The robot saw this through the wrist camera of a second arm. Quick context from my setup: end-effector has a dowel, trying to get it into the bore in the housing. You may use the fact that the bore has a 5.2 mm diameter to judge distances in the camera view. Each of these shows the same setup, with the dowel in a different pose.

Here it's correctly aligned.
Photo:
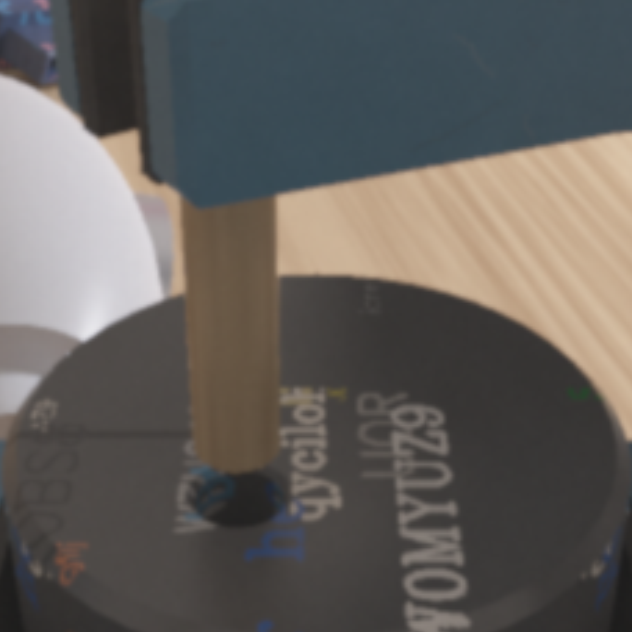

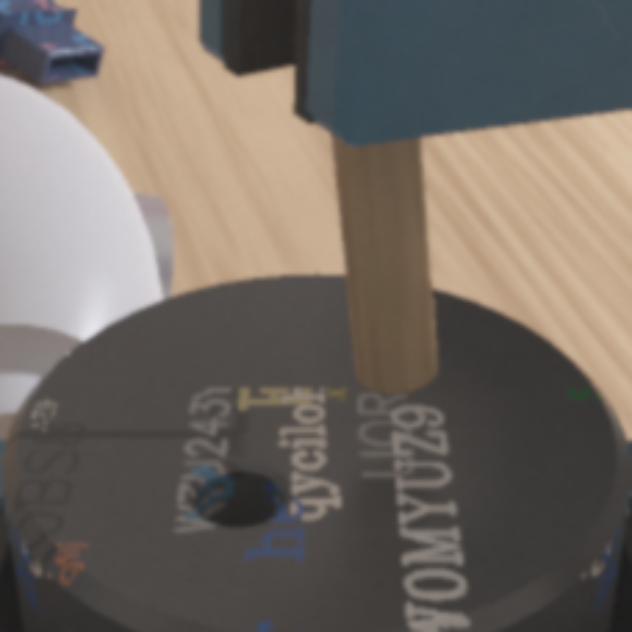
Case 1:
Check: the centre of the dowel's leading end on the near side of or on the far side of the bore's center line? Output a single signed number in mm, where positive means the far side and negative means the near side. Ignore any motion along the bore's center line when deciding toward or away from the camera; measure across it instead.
6

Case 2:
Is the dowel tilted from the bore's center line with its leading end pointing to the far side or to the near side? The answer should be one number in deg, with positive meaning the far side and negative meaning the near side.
-1

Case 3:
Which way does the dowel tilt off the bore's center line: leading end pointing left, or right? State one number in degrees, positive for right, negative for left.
6
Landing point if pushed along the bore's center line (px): (395, 432)

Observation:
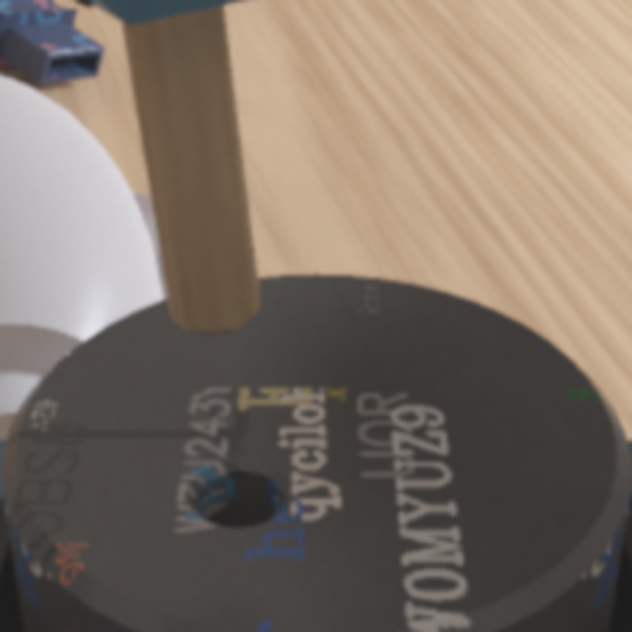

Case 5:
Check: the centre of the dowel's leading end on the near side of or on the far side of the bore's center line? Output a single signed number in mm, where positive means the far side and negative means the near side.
1

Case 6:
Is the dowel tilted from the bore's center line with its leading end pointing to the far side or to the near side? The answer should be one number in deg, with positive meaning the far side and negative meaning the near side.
2

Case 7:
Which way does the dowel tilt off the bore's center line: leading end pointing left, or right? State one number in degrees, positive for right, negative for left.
5
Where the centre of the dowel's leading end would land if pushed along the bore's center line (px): (224, 485)

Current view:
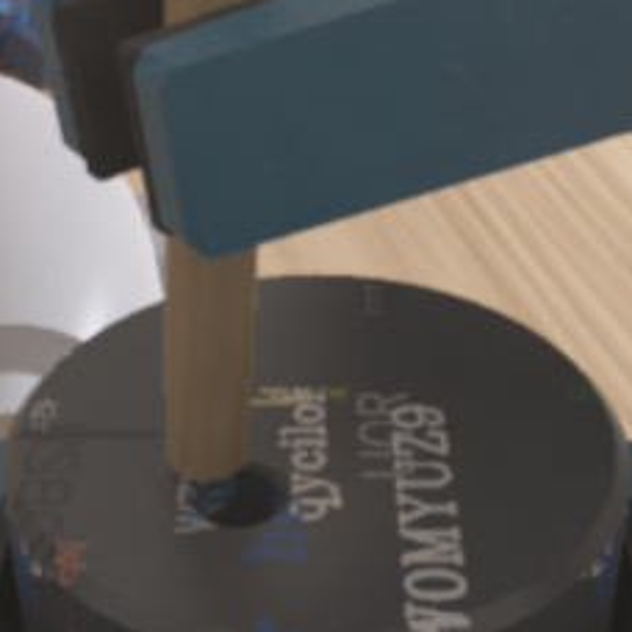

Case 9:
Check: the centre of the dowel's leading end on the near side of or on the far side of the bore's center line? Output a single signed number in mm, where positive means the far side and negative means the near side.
3

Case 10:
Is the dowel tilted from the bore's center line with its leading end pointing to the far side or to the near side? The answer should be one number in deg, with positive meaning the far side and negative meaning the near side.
6

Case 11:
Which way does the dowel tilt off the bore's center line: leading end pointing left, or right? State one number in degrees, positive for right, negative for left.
-3
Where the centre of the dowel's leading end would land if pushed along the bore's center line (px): (207, 462)

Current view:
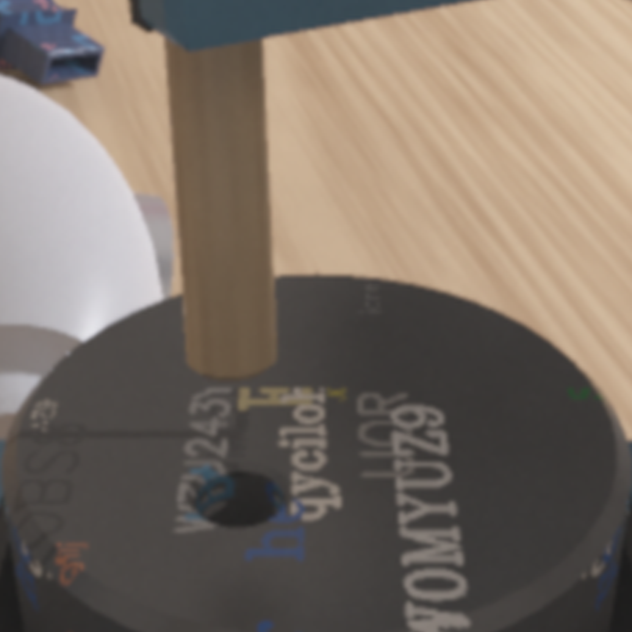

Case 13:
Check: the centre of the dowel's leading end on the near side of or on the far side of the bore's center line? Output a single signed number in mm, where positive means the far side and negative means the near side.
0

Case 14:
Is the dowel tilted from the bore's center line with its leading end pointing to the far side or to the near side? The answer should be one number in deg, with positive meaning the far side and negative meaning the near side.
-8

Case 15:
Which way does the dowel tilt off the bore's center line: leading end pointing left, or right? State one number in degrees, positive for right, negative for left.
1
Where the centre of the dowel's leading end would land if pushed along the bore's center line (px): (237, 493)

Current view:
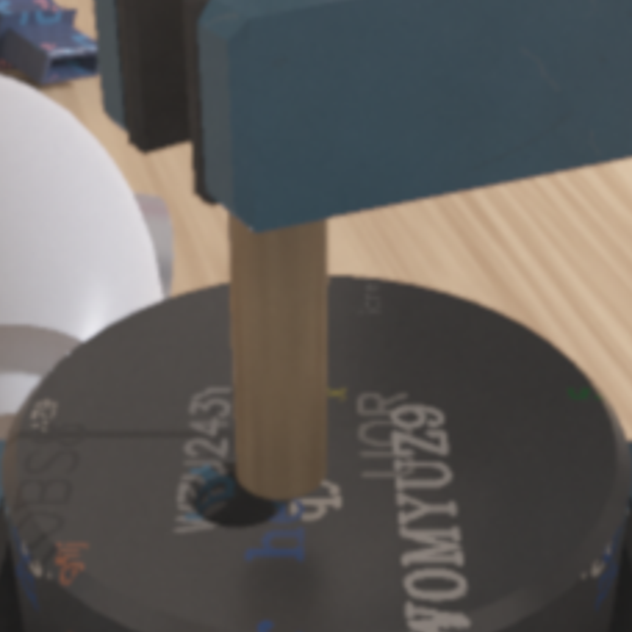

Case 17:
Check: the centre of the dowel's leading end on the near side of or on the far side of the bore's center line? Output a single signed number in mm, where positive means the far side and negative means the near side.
-3

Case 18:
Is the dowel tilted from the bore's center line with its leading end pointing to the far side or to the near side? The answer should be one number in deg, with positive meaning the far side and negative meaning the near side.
0

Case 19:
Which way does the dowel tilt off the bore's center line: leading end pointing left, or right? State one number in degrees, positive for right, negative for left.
0
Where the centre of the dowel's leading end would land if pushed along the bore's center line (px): (282, 525)

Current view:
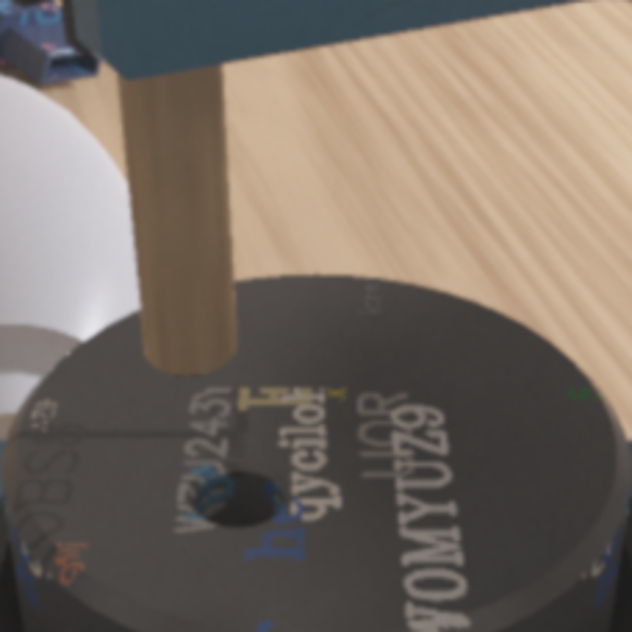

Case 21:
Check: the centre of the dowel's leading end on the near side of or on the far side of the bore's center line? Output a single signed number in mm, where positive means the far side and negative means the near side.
-1

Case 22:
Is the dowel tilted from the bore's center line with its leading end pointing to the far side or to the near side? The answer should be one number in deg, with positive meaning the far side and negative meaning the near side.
4

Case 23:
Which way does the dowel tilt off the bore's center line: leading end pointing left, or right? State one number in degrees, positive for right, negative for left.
1
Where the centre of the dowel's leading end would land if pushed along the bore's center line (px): (200, 511)

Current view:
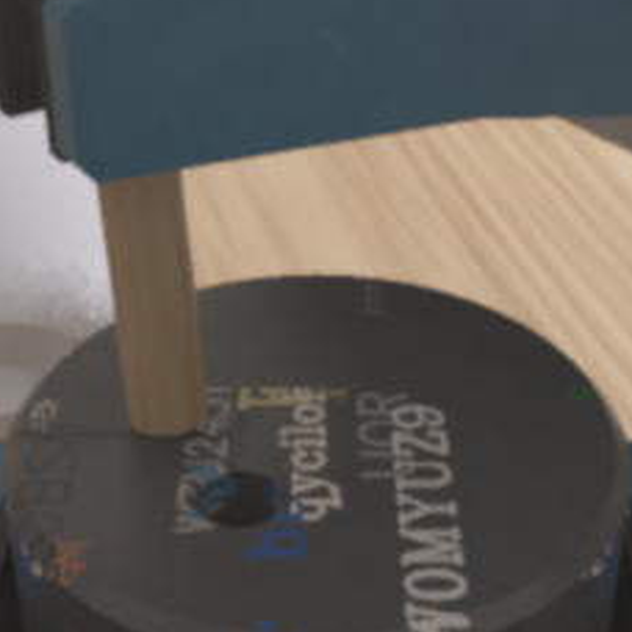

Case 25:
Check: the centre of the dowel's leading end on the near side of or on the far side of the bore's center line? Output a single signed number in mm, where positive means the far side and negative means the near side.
7

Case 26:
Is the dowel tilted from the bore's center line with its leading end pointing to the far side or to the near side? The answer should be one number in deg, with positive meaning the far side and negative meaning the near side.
-5

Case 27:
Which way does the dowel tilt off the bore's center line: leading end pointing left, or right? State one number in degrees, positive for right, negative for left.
3
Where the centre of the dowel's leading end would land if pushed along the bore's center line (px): (170, 426)
